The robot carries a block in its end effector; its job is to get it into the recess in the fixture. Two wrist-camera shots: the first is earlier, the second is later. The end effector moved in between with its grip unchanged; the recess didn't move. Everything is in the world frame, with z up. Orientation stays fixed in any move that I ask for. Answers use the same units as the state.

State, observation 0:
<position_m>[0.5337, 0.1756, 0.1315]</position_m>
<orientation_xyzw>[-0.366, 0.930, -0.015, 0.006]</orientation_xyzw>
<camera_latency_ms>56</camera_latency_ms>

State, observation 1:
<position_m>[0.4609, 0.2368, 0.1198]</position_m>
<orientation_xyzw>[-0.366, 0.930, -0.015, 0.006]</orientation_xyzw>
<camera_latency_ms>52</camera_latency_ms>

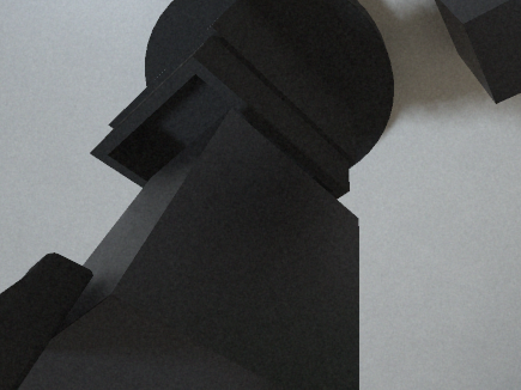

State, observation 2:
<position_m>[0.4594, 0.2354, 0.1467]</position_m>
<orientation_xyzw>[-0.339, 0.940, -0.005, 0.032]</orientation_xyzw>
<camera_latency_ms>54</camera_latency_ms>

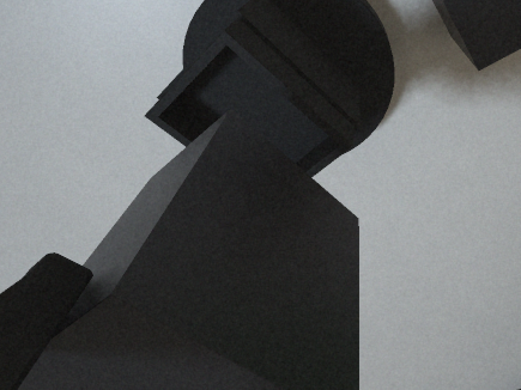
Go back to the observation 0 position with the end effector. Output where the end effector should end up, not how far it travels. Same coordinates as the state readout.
[0.5337, 0.1756, 0.1315]
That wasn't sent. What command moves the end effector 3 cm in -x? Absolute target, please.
[0.4294, 0.2354, 0.1467]
